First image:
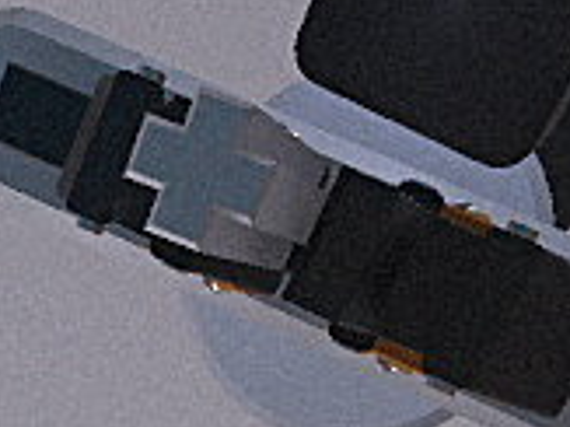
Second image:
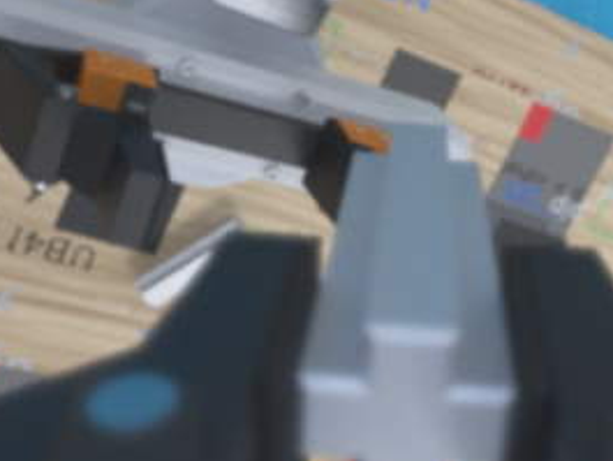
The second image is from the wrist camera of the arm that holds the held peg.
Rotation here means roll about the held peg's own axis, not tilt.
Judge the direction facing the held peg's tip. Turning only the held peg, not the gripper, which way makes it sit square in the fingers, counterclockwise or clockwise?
Clockwise
